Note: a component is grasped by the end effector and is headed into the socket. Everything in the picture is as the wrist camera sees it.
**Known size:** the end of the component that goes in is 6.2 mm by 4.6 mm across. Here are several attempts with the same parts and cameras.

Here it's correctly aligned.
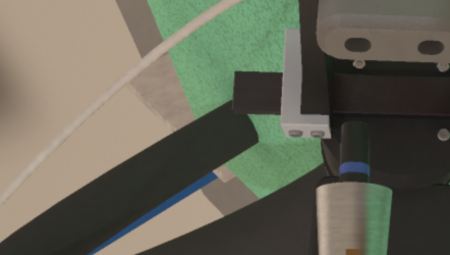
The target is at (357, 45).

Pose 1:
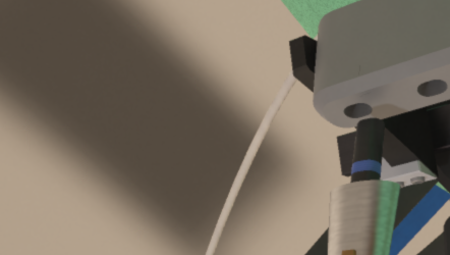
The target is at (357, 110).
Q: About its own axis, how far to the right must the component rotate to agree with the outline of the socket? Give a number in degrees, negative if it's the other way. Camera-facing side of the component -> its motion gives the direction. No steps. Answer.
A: -0.4
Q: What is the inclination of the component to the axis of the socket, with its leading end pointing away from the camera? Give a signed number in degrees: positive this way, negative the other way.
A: -2.2
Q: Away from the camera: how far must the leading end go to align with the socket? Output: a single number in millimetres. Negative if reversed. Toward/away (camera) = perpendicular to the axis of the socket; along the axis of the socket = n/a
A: 1
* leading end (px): (371, 124)
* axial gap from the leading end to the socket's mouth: 5 mm

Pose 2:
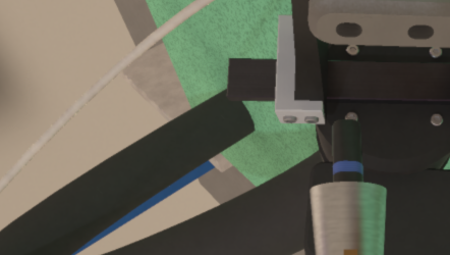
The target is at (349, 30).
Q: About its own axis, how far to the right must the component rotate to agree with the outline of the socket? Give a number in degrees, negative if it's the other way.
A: -2.0
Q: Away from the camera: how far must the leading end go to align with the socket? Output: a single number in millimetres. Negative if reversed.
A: 1
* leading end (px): (346, 125)
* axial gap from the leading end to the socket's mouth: 29 mm

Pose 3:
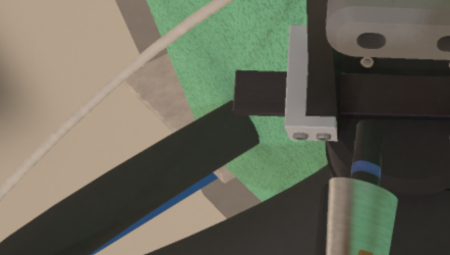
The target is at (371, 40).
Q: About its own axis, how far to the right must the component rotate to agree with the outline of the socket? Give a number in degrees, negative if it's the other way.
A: -27.6
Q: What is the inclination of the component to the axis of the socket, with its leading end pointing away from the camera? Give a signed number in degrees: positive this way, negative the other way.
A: -0.4
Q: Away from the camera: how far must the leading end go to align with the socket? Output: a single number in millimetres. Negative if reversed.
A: -9
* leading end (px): (370, 127)
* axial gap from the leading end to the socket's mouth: 17 mm

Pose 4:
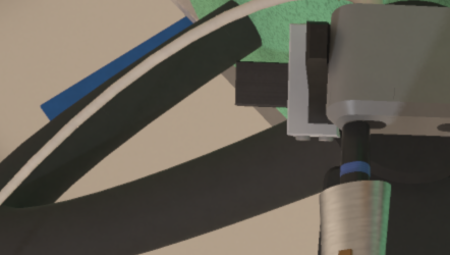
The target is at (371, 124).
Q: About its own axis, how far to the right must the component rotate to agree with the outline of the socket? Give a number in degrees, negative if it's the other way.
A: 23.6
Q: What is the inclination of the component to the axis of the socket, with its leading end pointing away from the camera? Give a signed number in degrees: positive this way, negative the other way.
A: 13.8
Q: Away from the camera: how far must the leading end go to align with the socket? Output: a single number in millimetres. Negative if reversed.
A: 0
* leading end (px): (356, 127)
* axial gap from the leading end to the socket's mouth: 1 mm

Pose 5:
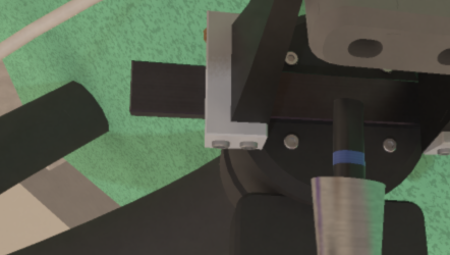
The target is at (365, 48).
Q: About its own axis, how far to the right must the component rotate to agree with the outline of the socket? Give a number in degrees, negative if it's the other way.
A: -14.5
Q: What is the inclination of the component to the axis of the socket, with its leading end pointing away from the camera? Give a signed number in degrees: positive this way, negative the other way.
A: -14.6
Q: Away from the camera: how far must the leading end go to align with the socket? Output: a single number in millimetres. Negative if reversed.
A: -11
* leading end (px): (348, 102)
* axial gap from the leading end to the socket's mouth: 3 mm

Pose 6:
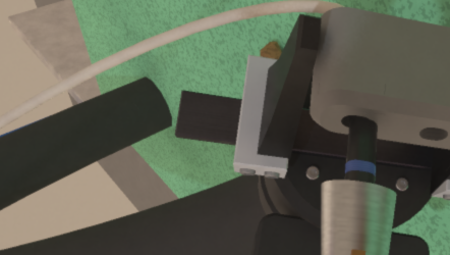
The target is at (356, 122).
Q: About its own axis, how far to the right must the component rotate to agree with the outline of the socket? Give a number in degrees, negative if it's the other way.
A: 0.5
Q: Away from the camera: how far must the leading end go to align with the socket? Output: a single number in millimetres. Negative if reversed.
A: 0
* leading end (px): (363, 124)
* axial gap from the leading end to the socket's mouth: 0 mm

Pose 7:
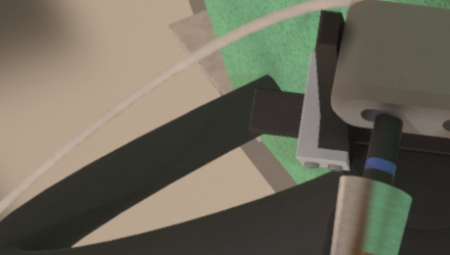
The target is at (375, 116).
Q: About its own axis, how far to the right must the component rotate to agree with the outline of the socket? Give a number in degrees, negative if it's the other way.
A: -20.3
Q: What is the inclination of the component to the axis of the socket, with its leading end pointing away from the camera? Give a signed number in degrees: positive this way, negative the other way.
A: -2.5
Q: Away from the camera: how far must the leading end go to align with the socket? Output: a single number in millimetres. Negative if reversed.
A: 1
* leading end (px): (389, 120)
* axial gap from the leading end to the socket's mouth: 1 mm
